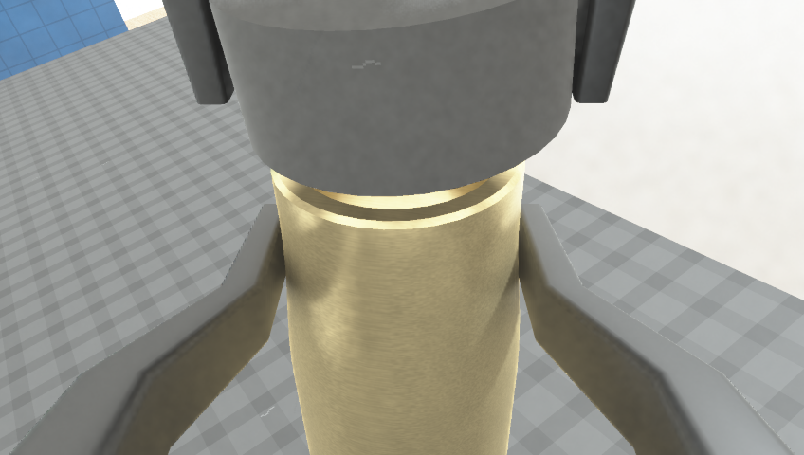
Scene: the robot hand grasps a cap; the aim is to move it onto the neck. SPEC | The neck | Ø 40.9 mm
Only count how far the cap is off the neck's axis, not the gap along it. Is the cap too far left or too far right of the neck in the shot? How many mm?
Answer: Right, 1.7 mm

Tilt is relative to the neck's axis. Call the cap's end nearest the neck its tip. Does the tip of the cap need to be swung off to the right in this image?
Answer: No.

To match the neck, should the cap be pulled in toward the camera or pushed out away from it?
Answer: Pushed out
